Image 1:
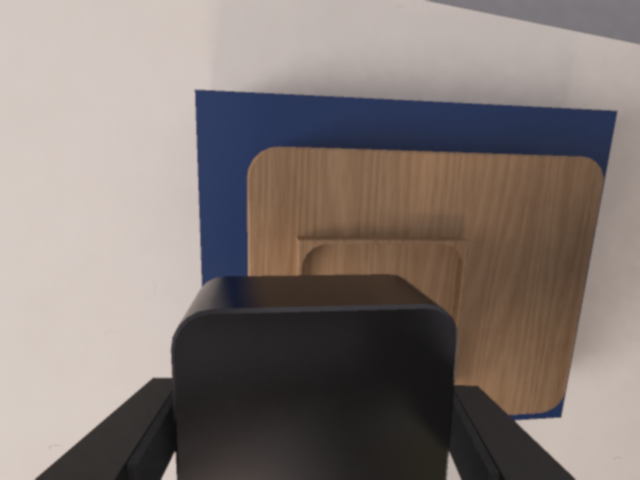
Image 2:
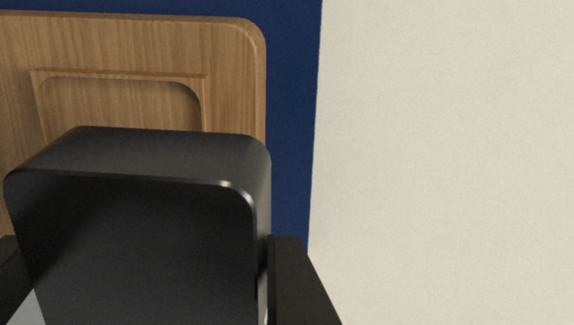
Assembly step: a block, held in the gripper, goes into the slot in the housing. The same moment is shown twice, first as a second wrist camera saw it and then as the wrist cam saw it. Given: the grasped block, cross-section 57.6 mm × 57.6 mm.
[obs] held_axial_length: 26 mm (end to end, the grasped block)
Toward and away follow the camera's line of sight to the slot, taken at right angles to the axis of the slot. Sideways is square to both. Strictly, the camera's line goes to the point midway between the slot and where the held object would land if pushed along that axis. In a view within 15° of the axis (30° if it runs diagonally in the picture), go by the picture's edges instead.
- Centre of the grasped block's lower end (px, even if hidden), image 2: (173, 220)
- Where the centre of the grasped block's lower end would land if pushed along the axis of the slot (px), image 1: (297, 320)
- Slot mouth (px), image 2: (125, 158)
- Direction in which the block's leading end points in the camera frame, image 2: [0.11, -0.46, 0.88]
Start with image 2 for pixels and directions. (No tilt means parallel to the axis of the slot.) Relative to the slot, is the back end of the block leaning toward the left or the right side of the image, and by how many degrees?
Toward the right side, 2 degrees
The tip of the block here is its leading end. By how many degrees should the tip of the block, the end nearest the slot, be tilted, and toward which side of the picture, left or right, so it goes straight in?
2° to the right
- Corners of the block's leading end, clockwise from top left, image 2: (60, 125), (268, 136), (268, 300), (99, 285)
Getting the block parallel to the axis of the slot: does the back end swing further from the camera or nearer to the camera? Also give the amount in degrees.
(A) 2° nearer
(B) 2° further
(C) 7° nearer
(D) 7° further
A
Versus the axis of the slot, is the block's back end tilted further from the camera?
Yes
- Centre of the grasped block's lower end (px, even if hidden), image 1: (307, 378)
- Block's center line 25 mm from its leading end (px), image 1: (319, 439)
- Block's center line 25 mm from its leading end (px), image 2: (139, 279)
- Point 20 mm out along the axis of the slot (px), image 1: (397, 348)
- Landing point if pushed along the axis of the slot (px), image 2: (206, 167)
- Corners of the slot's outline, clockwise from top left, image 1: (301, 244), (465, 244), (448, 390), (298, 398)
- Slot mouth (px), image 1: (380, 322)
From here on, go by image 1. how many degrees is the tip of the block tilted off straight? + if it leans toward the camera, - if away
-3°
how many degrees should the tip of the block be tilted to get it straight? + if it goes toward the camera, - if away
+3°
